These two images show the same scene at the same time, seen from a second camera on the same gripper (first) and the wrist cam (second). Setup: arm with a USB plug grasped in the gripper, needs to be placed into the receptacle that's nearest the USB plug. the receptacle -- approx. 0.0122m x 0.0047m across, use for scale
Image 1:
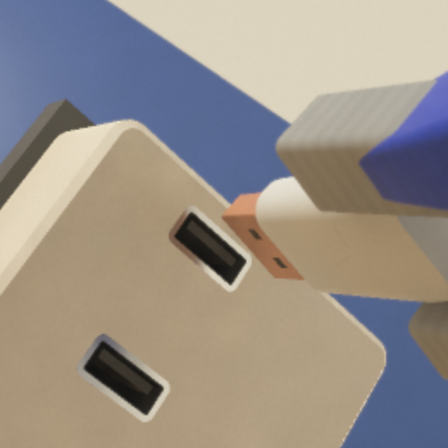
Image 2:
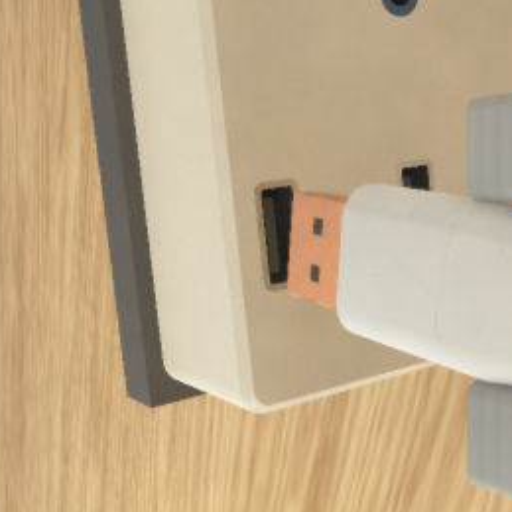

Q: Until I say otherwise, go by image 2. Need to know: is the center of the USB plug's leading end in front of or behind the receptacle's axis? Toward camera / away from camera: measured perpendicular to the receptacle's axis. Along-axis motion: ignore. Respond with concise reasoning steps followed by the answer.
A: Image 2: tip at (305, 242), receptacle at (281, 234)
Image 1: tip at (257, 236), receptacle at (211, 248)
Let g be the gap along the axis, d the offset away from image 2's camera, and s the offset downward in image 2
s ≈ 0.6 mm
In image 2 it looks 2.9 mm out along the axis: 0.52 g + 0.86 d = 2.9
In image 1 it looks 6.2 mm out along the axis: 0.49 g - 0.64 d - 0.6 s = 6.2
Solving: g = 9.9 mm, d = -2.6 mm
Final answer: In front
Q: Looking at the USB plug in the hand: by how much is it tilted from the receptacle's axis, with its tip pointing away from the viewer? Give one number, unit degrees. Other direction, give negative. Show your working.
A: Tip at (305, 242)
30 mm back along its center line: (482, 287)
If it were straight, that would be at (479, 263)
The difference has a component of 7.1 px away from the viewer
At about 8.09 px/mm, that's 7.1 / 8.09 = 0.9 mm
Its tail end leans asin(0.9 / 30) = 2° that way, so its tip points toward the viewer
Final answer: -2
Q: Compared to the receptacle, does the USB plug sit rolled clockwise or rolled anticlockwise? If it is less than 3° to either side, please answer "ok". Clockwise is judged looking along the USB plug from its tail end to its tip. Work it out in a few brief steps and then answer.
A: Across its tip, its midline runs from (301, 292) to (308, 191)
Matched to the receptacle, that would run from (308, 292) to (302, 192)
So it's rolled about 8° clockwise
Final answer: Clockwise
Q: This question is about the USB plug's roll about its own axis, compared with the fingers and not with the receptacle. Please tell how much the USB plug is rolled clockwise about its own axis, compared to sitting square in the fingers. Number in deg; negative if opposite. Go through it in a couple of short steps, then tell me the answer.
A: Across its tip, its midline runs from (301, 292) to (308, 191)
Square in the fingers, that would run from (301, 292) to (308, 191)
So it's rolled about 0°
Final answer: 0
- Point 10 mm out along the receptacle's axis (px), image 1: (246, 252)
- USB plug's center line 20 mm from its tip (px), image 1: (338, 235)
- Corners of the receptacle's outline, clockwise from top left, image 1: (191, 210), (247, 260), (230, 286), (173, 236)
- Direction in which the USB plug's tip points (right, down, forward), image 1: [-0.43, 0.06, 0.90]
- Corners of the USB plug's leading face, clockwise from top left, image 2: (292, 191), (324, 191), (317, 292), (285, 293)
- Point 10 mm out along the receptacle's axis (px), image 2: (324, 239)
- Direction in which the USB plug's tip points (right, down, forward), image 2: [-0.55, -0.12, 0.83]
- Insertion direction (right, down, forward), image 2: [-0.53, -0.04, 0.84]
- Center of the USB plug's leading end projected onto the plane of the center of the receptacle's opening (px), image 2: (262, 237)
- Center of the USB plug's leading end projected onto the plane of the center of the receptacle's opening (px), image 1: (221, 234)
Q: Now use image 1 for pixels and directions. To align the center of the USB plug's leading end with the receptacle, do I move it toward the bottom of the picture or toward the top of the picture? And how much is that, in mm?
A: Down, 2.2 mm
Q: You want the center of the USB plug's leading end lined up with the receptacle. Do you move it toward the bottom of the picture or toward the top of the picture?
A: Down
